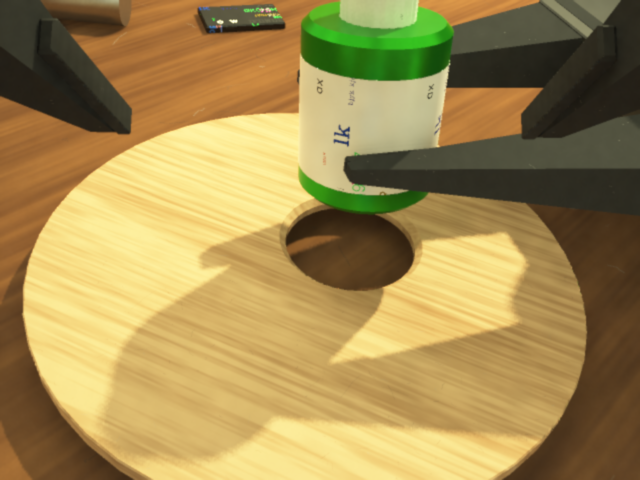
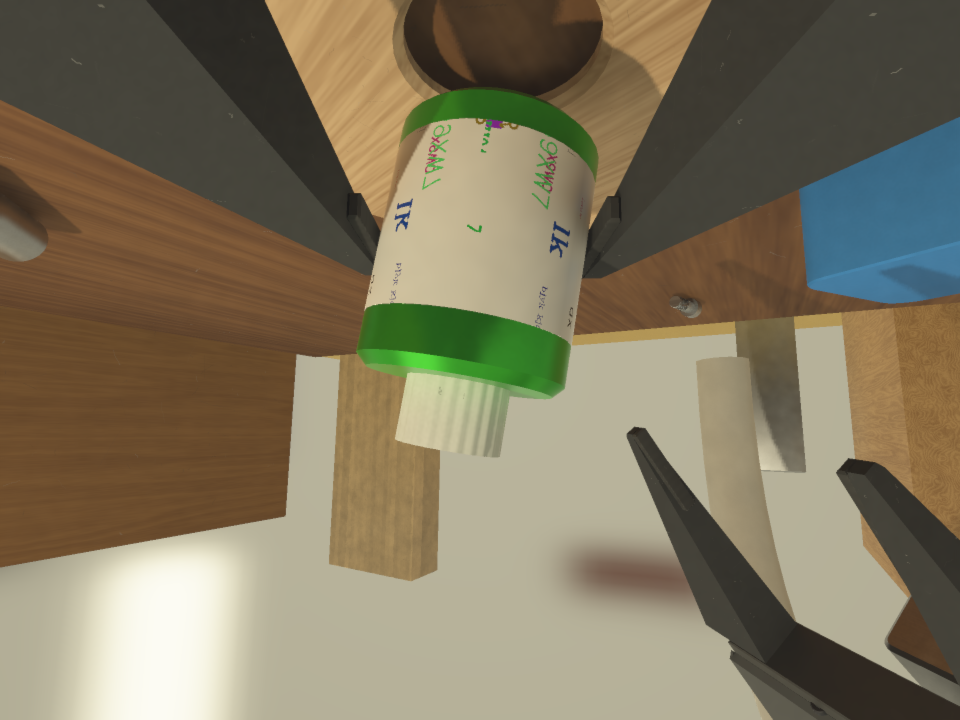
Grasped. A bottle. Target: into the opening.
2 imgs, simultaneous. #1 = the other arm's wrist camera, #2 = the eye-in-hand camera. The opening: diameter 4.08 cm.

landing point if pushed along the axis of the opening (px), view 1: [355, 237]
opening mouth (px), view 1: [351, 238]
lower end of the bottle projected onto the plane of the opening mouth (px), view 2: [501, 51]
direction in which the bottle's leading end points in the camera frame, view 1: [-0.04, 0.83, 0.56]
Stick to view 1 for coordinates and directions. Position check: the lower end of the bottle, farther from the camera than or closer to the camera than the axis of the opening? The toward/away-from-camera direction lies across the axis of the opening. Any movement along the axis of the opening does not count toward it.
farther
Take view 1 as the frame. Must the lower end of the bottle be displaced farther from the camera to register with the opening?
no
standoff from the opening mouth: 21.3 mm
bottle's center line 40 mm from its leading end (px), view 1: [375, 46]
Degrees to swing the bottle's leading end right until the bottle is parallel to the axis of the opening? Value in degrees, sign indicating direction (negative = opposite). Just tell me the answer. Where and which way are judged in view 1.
-4.2
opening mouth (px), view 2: [502, 55]
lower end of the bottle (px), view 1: [364, 183]
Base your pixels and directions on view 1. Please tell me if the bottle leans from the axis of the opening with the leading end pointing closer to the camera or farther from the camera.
closer
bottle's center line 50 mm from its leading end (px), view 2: [456, 397]
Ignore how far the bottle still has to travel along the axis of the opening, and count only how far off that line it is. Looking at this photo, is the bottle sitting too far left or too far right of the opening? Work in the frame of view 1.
It's sitting too far right.
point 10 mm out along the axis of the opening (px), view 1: [355, 214]
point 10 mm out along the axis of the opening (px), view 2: [501, 100]
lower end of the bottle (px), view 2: [501, 147]
